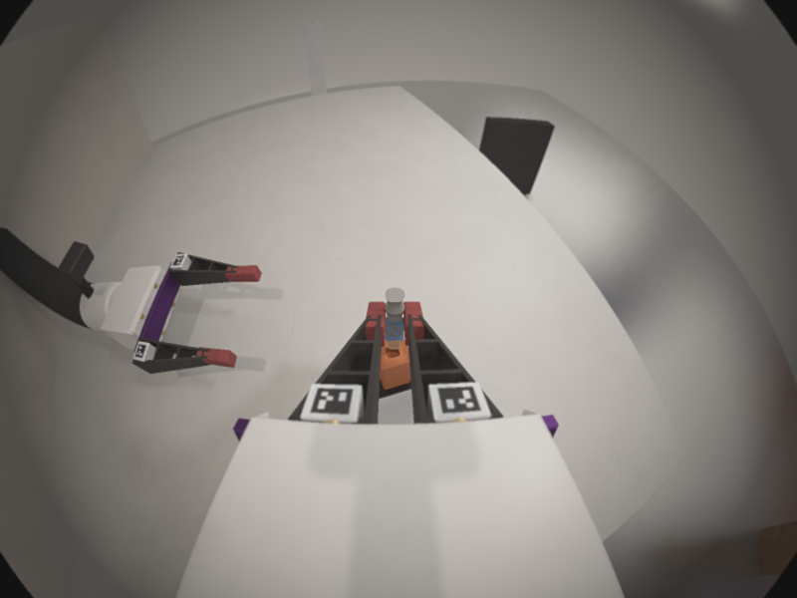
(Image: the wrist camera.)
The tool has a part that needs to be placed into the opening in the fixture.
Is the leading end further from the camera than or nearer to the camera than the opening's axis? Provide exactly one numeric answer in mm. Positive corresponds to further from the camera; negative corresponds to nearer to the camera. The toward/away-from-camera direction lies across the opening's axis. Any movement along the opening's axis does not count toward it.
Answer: +0.1

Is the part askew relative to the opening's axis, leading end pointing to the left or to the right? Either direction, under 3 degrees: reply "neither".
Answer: neither

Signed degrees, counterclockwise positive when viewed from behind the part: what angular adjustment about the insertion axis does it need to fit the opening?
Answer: +17

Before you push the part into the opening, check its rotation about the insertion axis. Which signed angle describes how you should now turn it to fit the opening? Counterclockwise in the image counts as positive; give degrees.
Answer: +17°

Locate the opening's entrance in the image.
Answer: (392, 351)

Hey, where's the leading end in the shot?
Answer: (394, 344)

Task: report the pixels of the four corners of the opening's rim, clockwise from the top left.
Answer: (384, 348), (396, 344), (400, 355), (388, 359)

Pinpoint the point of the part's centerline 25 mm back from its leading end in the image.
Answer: (394, 324)

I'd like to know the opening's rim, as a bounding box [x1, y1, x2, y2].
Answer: [384, 344, 400, 359]

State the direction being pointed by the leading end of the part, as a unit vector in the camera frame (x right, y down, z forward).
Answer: [-0.02, 0.62, 0.78]

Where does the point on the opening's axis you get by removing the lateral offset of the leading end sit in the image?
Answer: (392, 344)

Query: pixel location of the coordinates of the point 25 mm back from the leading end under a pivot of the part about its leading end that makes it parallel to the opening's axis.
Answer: (394, 324)
